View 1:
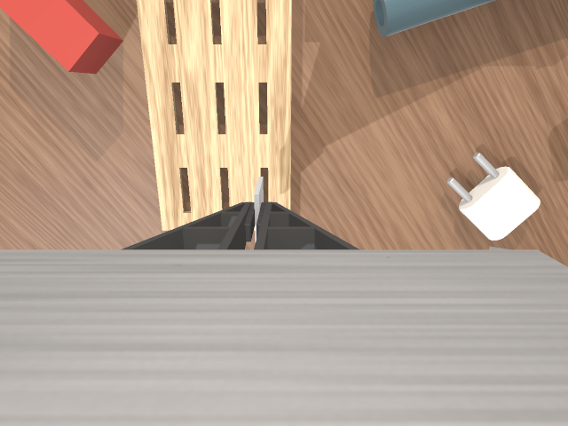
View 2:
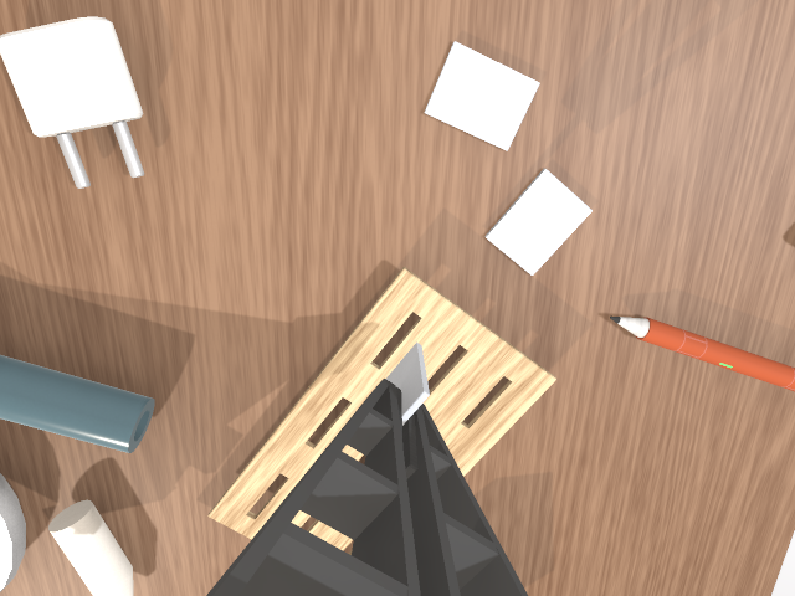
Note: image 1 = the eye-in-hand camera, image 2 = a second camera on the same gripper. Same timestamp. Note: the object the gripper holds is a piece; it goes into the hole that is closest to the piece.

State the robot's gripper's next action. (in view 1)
It's lined up and straight, so push it straight in.
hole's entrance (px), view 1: (264, 190)
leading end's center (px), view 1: (261, 199)
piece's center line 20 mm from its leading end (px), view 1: (259, 211)
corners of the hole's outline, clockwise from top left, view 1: (260, 167), (268, 167), (268, 213), (261, 213)
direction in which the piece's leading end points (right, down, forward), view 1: [0.00, -0.31, 0.95]
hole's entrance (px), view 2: (395, 341)
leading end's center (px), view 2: (397, 369)
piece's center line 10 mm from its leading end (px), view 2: (397, 384)
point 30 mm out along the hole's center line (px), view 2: (398, 380)
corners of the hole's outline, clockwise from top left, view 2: (412, 311), (422, 318), (379, 369), (370, 363)
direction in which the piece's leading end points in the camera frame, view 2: [-0.03, -0.34, 0.94]
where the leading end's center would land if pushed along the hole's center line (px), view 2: (395, 343)
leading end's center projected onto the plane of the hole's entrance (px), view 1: (263, 189)
